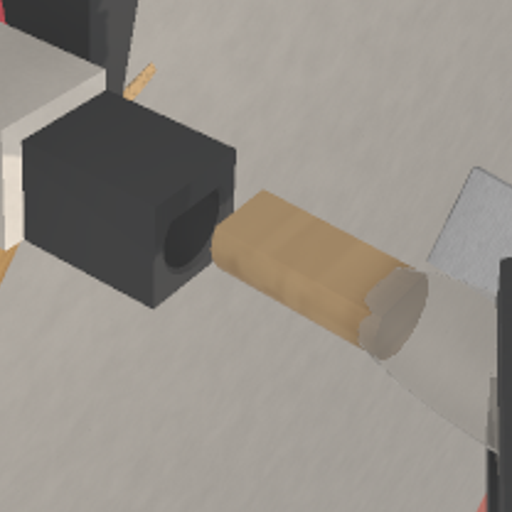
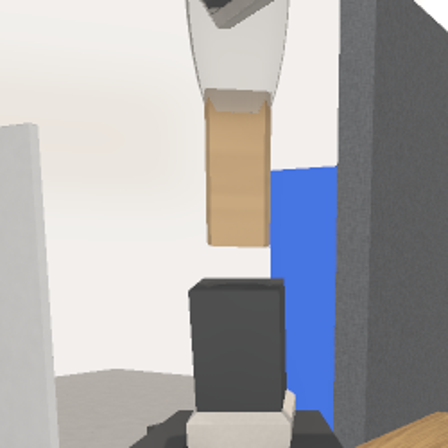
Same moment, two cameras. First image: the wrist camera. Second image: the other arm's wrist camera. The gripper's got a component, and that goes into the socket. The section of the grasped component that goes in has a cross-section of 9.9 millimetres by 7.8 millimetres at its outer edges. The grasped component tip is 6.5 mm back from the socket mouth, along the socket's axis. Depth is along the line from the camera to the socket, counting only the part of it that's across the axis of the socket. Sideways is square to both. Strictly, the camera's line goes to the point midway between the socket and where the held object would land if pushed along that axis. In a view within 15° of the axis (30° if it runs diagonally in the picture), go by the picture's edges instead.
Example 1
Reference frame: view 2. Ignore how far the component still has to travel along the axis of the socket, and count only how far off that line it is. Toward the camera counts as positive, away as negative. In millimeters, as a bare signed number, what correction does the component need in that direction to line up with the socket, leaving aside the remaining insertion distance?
-4
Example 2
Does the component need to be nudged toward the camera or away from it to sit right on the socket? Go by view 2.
Away from it
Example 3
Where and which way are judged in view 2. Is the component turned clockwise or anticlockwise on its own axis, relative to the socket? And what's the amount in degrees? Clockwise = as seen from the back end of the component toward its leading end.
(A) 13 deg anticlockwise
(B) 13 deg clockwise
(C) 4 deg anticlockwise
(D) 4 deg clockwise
C
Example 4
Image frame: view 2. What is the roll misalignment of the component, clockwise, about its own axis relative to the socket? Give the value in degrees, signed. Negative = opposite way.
-4
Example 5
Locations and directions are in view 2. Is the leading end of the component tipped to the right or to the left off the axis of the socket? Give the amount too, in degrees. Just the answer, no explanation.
Left, 2 deg
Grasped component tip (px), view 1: (238, 226)
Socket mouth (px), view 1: (195, 228)
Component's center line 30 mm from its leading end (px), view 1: (467, 351)
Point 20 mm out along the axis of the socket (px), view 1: (339, 300)
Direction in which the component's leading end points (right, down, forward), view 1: [-0.82, -0.32, 0.47]
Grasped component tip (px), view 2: (238, 245)
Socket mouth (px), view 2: (238, 284)
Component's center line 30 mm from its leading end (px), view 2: (237, 31)
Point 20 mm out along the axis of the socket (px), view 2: (233, 154)
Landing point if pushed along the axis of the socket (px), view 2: (240, 287)
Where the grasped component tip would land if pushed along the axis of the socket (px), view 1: (192, 204)
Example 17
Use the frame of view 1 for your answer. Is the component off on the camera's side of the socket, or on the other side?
the camera's side
